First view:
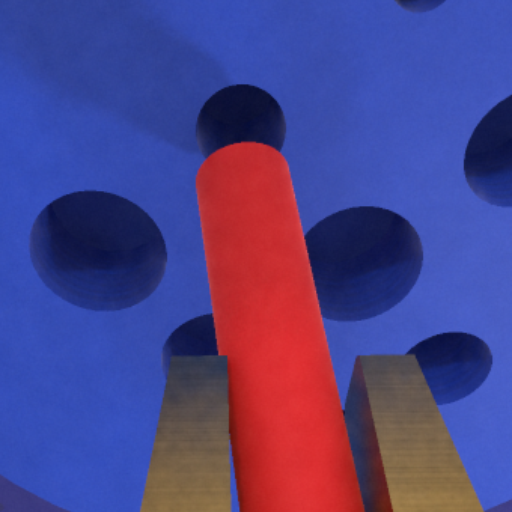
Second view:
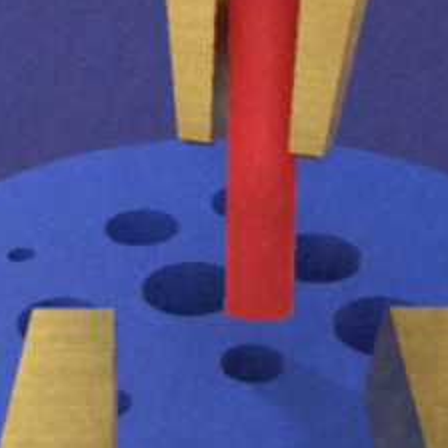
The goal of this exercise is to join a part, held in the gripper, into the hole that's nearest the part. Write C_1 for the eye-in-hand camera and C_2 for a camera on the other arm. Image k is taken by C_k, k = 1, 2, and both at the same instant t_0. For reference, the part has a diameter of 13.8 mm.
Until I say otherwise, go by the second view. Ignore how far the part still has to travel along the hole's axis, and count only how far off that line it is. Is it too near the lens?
No
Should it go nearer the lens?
Yes
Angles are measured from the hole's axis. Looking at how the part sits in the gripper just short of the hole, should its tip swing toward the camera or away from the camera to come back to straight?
Its tip should swing 21° away from the camera.
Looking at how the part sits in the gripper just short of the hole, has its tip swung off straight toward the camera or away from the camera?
Its tip has swung 21° toward the camera.
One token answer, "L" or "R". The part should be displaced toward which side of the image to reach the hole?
L
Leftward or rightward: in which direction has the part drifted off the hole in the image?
Rightward
